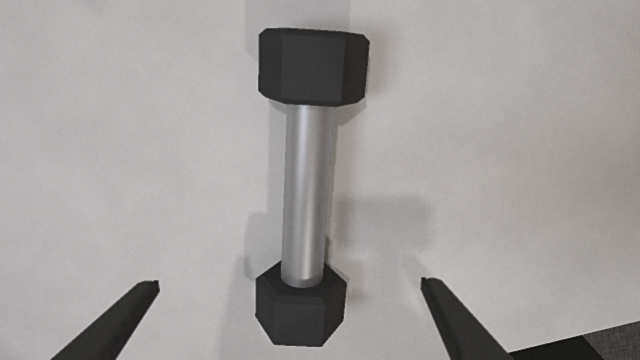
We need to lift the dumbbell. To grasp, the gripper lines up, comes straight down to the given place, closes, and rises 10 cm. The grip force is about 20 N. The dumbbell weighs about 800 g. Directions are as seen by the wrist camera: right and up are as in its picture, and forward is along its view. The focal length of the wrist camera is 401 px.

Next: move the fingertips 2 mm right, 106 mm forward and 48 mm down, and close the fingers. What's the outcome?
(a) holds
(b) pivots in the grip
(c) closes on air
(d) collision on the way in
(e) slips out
e

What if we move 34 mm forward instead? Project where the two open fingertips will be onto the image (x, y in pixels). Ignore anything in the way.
(192, 263) and (399, 261)

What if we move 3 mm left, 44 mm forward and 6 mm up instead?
(193, 244) and (389, 242)

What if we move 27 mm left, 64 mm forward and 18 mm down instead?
(156, 286) and (332, 284)

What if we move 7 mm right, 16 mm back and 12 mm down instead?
(162, 340) and (459, 337)
